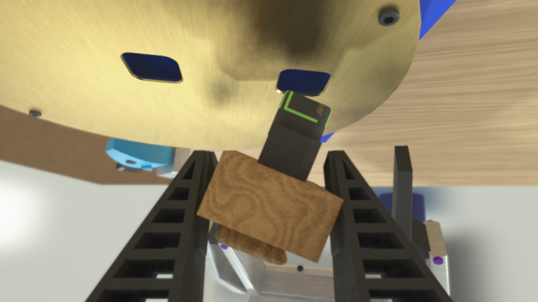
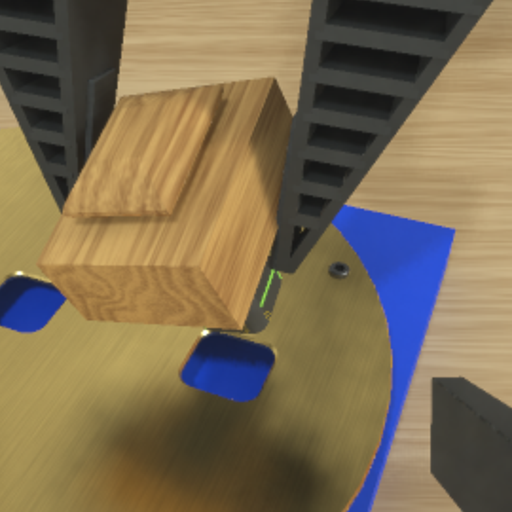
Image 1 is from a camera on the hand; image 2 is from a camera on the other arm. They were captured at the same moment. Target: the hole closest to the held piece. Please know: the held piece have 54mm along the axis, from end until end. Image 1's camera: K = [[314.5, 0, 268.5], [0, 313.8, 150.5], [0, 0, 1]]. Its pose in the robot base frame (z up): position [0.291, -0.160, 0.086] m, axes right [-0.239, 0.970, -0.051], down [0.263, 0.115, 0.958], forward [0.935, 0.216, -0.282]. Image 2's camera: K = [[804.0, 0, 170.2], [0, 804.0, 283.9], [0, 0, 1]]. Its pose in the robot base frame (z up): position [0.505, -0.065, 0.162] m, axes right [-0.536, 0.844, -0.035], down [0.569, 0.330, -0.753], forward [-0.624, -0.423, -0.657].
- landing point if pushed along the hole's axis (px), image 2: (241, 339)
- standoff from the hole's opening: 12 mm
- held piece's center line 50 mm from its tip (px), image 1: (251, 236)
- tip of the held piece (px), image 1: (306, 102)
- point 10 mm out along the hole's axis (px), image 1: (301, 108)

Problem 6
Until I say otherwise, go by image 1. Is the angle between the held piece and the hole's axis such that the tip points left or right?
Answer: right

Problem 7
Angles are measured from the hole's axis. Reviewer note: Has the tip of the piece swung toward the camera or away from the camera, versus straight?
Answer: The tip has swung 14° toward the camera.
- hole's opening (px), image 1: (302, 83)
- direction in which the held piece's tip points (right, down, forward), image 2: [0.43, 0.59, 0.69]

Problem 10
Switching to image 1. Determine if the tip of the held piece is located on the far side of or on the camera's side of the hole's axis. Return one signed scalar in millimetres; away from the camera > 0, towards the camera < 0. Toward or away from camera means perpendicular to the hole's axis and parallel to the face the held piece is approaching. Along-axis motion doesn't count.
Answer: -8

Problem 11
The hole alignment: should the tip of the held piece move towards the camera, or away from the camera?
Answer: away
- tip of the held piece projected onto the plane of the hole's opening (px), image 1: (307, 72)
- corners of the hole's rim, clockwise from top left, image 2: (206, 326), (280, 347), (252, 404), (174, 379)
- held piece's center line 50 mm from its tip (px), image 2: (141, 147)
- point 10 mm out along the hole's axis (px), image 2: (229, 331)
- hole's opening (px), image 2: (228, 363)
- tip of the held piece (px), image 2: (242, 303)

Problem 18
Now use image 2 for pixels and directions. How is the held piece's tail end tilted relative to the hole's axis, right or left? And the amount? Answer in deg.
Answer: left, 23°

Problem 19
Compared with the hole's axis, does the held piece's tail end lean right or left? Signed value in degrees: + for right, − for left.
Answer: -23
